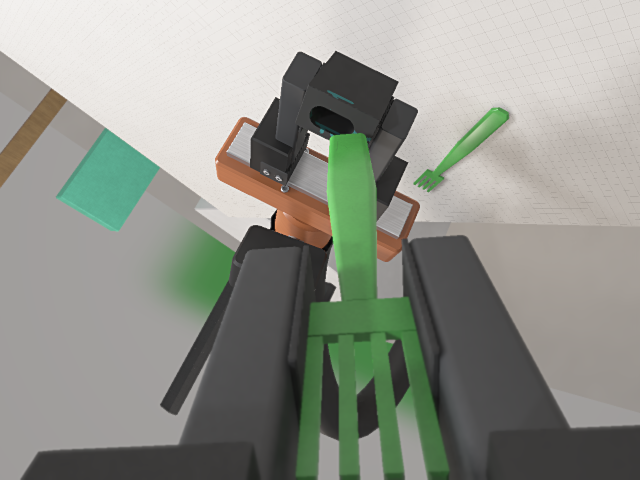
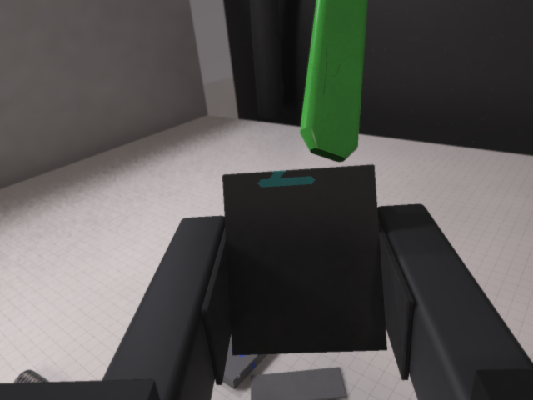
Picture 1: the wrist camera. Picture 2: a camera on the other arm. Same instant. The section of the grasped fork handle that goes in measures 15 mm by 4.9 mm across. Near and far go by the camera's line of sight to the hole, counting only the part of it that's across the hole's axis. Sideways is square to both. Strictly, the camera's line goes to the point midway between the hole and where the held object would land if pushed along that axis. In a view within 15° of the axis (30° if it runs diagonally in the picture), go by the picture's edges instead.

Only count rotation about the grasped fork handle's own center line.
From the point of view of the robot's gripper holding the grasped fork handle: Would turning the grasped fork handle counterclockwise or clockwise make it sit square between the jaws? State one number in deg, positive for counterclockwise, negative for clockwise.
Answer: 0
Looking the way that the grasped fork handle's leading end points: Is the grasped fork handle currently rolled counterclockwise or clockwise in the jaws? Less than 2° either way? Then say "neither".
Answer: neither
